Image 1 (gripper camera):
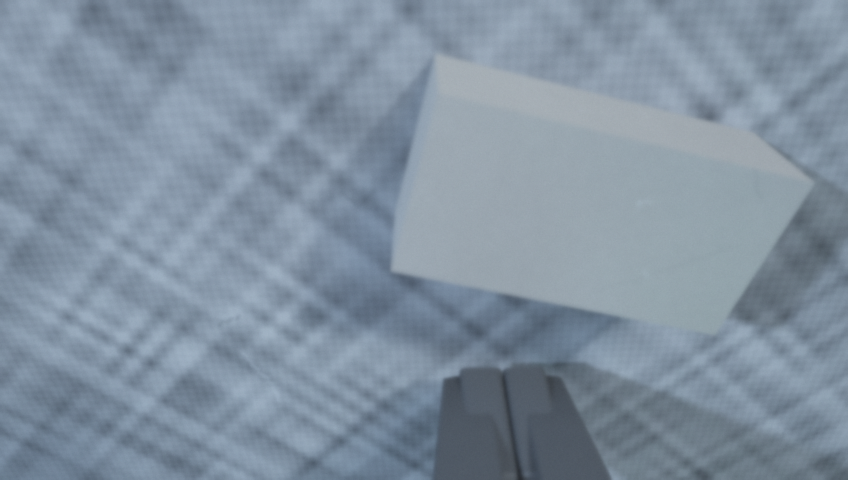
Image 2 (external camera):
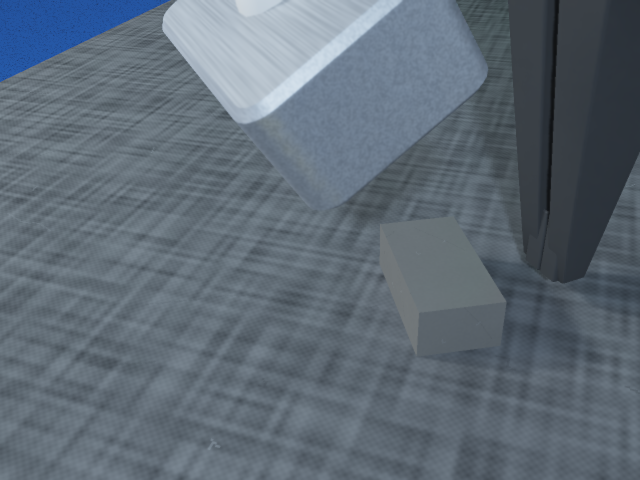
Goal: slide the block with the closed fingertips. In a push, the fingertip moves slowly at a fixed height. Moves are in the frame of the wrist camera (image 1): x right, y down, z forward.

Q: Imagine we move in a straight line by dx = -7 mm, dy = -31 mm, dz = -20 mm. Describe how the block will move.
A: It slides, and turns clockwise by about 40° (seen from above).
